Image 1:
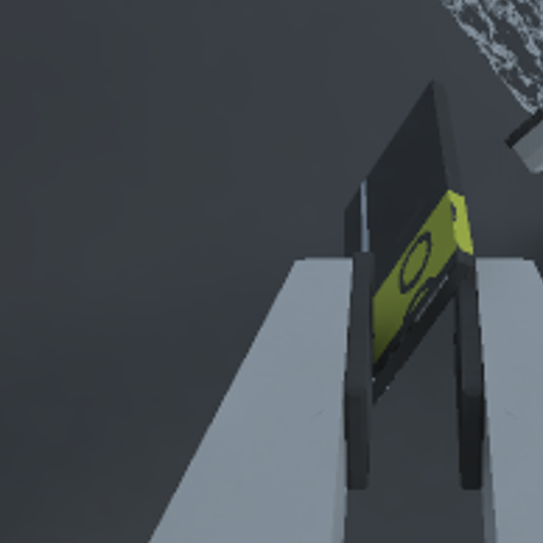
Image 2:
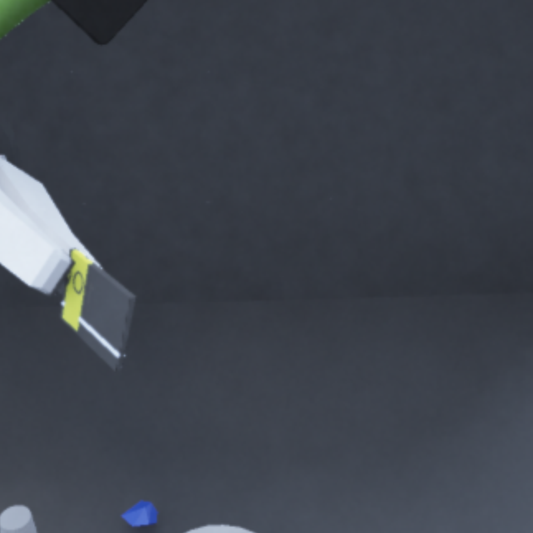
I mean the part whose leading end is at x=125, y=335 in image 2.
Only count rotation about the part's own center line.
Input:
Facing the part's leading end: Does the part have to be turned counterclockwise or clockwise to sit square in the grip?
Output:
clockwise
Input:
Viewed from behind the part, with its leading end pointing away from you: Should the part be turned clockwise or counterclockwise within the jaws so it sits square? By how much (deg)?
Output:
30° counterclockwise
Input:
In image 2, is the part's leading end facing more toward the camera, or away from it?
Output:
toward
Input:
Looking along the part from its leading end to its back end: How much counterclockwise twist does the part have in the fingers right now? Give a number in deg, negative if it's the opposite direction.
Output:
30
